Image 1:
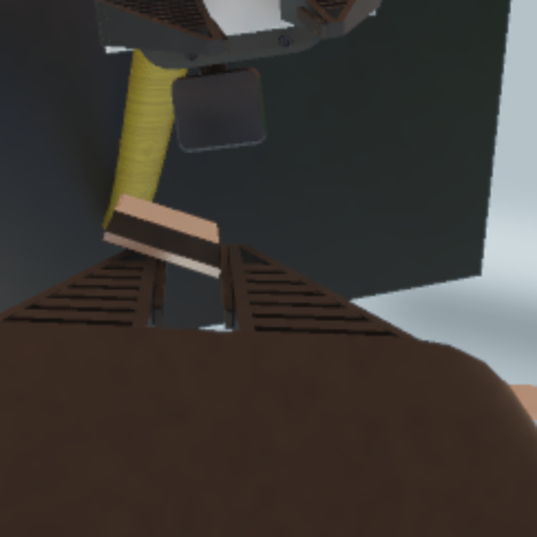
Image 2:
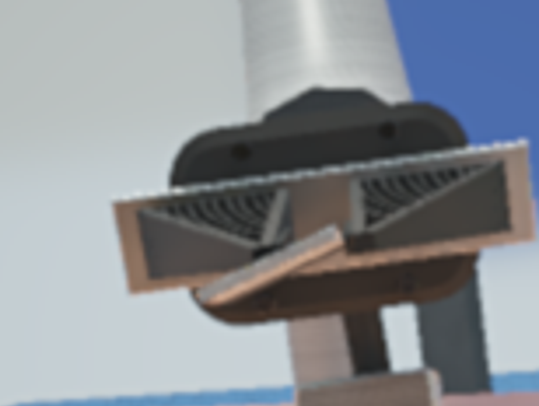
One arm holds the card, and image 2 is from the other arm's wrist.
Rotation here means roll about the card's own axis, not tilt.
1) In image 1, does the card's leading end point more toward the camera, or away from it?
away
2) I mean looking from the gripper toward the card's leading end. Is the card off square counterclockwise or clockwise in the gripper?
clockwise
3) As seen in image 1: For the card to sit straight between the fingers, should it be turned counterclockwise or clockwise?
counterclockwise
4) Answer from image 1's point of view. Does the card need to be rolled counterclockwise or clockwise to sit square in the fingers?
counterclockwise
